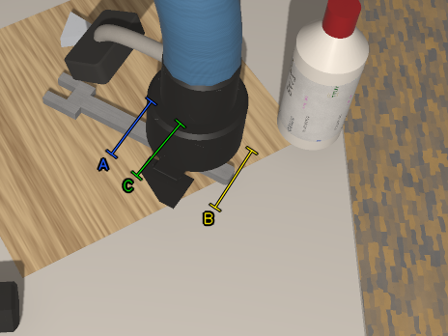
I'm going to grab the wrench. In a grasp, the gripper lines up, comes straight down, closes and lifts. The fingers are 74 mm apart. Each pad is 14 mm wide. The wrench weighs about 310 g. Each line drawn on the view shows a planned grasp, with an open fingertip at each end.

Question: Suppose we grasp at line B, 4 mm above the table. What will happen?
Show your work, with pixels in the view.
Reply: Open fingertips: (215, 207) and (251, 150)
Way in: clear.
The fingers overlap it by 6 mm from their tips.
Width at the pads: 16 mm
Once gripped, the pads press on it head-on.
Weight: about 310 g
Center of mass: (131, 126), 110 mm horizontally from the middle of where it's gripped
That's more twist than the pads can resist.
Answer: It swings in the fingers, since they grip too far from its center of mass.
